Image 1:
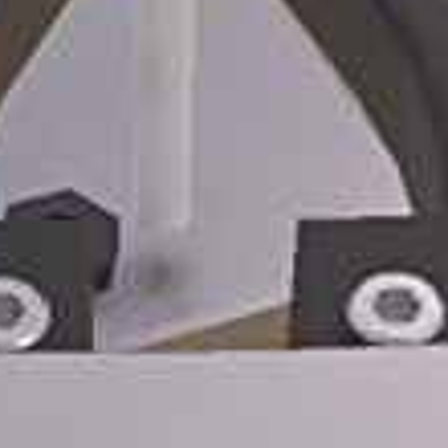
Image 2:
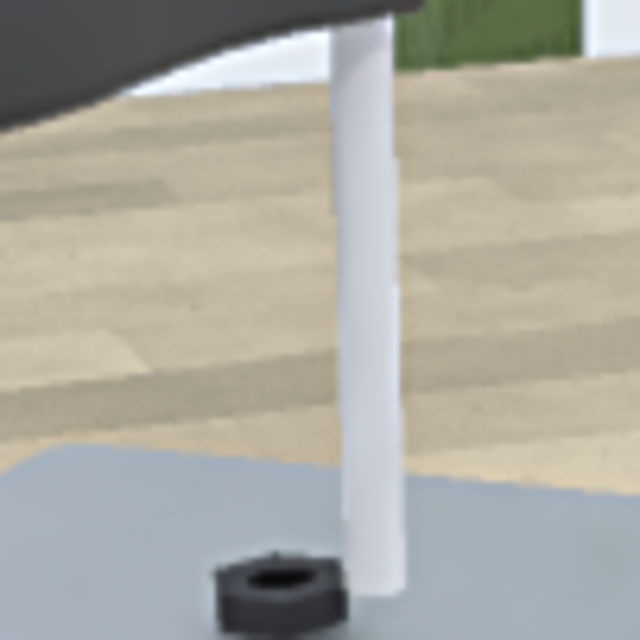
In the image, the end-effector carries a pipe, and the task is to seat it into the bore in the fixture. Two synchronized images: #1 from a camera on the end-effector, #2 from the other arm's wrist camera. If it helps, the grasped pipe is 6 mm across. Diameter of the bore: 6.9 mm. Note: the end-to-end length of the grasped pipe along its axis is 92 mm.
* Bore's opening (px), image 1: [57, 234]
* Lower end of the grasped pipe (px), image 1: [163, 215]
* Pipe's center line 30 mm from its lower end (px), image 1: [165, 13]
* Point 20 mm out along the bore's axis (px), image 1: [50, 108]
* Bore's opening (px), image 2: [279, 576]
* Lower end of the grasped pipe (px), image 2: [375, 586]
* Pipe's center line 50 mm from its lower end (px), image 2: [361, 96]
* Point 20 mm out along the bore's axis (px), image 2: [269, 391]
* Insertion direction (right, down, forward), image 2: [0.03, 0.96, 0.29]
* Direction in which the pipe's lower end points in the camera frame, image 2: [0.02, 0.96, 0.28]
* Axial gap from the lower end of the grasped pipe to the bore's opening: 1.2 mm
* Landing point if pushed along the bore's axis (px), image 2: [376, 596]
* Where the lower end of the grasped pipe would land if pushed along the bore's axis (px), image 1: [163, 222]

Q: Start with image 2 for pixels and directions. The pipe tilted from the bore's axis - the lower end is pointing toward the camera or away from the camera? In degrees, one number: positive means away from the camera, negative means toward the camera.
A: -1

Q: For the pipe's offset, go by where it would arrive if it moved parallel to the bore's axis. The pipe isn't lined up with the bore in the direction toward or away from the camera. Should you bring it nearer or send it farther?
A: Farther

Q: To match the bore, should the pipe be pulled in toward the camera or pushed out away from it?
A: Pushed out
